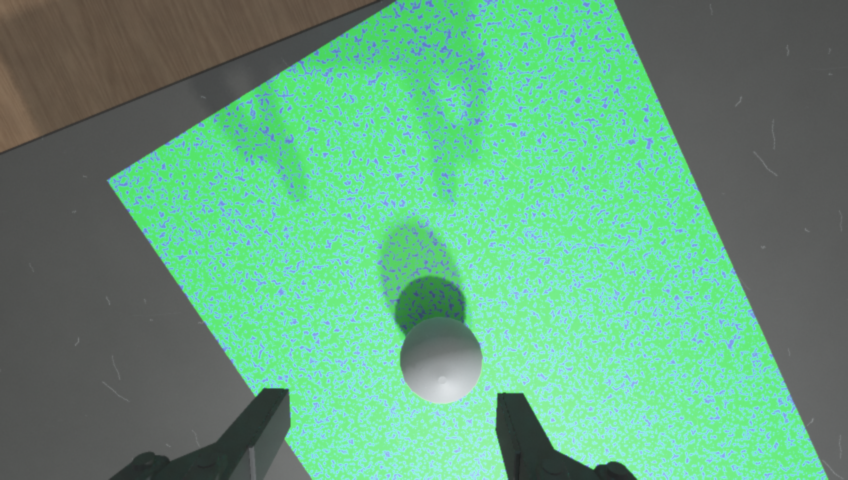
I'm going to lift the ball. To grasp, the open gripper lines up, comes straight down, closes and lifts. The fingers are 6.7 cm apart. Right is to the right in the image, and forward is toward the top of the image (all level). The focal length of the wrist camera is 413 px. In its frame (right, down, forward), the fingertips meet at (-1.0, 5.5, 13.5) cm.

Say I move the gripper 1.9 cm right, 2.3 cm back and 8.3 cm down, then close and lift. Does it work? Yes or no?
Yes

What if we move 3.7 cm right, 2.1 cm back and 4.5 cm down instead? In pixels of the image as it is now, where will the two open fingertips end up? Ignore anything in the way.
(410, 392) and (562, 395)

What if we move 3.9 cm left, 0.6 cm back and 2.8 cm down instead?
(216, 380) and (385, 383)

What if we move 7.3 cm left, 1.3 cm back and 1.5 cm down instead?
(110, 413) and (290, 417)

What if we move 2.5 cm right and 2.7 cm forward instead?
(366, 328) and (579, 332)
